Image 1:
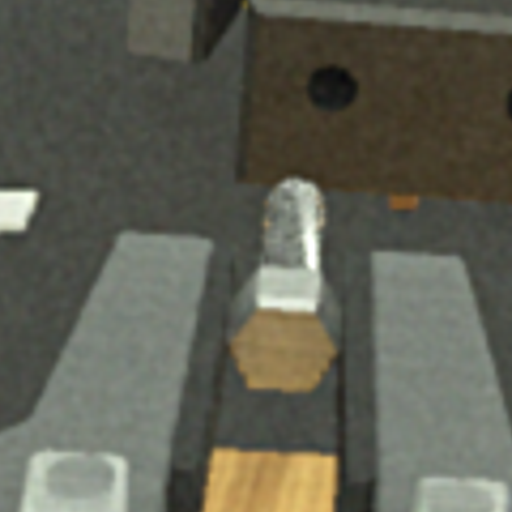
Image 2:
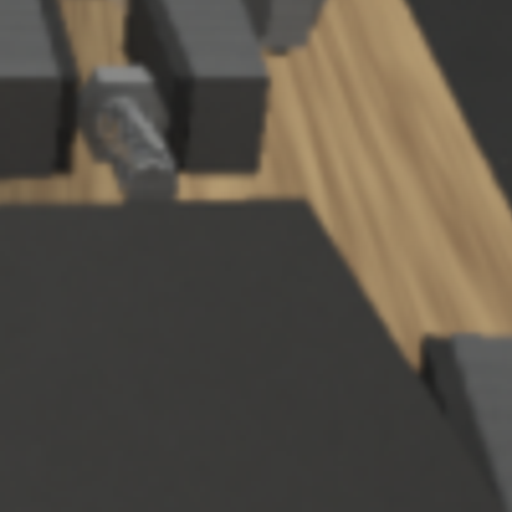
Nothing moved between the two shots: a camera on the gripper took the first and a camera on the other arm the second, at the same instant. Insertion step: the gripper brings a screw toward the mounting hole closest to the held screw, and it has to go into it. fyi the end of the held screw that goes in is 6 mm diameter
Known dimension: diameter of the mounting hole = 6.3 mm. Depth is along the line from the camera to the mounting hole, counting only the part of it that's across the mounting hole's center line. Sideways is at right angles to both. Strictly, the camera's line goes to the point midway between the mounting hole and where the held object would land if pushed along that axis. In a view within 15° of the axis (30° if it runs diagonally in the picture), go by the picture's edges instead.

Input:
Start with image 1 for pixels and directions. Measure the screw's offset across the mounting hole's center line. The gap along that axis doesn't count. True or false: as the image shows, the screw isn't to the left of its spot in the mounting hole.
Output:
False
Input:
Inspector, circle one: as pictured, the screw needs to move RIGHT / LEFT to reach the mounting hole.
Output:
Right
